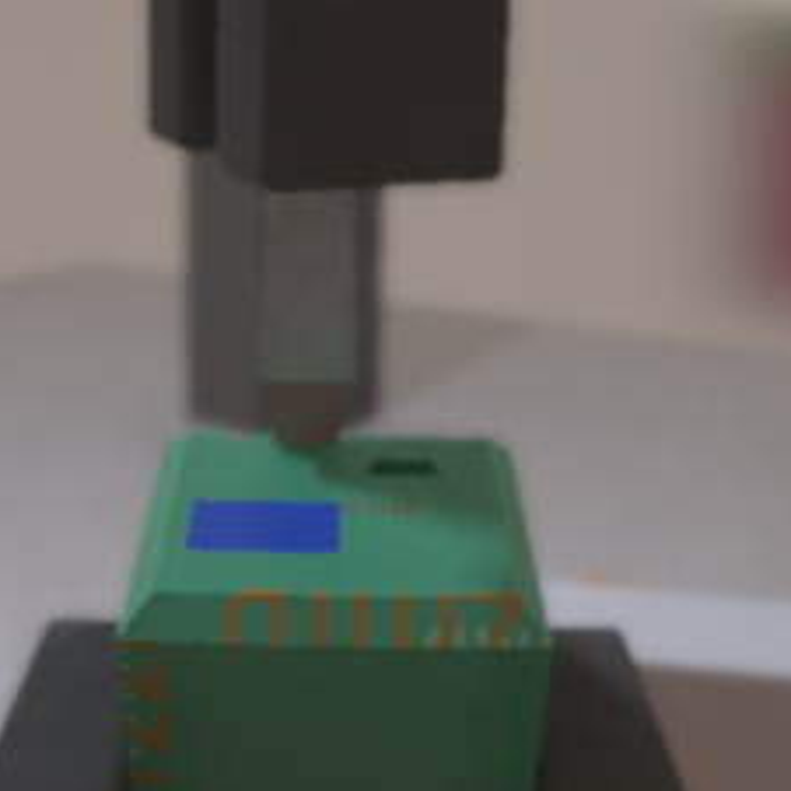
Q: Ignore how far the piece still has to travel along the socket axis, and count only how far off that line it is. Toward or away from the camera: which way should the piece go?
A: Toward the camera
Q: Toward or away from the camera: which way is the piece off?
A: Away from the camera
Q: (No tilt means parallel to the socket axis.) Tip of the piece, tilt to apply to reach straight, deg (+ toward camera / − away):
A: -8°
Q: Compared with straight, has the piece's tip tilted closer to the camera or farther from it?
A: Closer to the camera.
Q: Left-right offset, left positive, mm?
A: 7 mm
